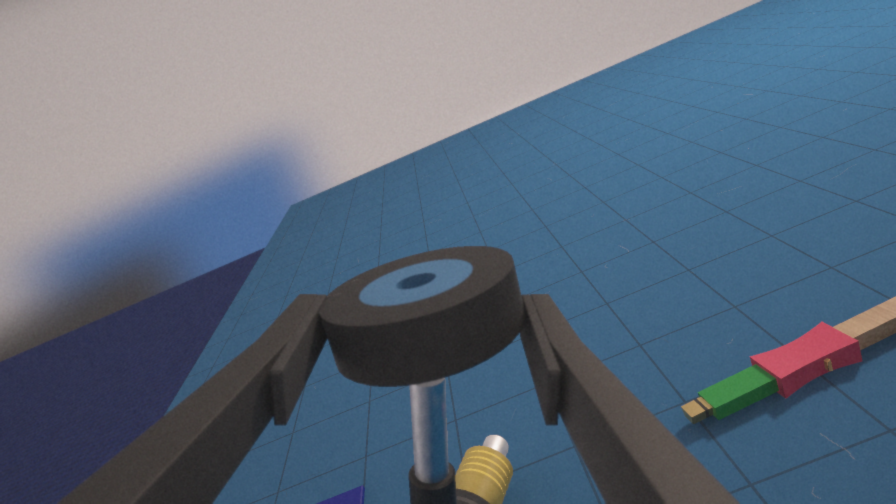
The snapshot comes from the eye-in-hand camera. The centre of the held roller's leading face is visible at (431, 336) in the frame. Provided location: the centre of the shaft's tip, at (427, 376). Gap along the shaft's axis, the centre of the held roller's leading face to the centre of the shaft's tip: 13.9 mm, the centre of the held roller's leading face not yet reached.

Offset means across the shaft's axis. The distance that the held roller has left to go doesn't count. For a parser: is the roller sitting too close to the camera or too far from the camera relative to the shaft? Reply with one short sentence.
It is too close to the camera.
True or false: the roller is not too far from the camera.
True
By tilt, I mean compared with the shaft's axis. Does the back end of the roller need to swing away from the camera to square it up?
No
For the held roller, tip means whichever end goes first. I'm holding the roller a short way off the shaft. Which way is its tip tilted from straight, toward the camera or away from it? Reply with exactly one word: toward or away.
toward
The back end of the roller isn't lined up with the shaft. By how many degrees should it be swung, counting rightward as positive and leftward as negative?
+12°
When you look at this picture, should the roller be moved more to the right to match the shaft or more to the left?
left
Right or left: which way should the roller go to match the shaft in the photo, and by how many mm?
Left, 2 mm
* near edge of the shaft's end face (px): (427, 386)
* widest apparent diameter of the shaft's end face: 36 px
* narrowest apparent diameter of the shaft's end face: 19 px
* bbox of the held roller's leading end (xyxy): [337, 296, 526, 388]
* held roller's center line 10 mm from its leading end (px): (420, 299)
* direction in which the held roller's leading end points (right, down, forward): [0.24, 0.93, 0.27]
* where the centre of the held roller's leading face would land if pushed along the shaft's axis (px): (433, 386)
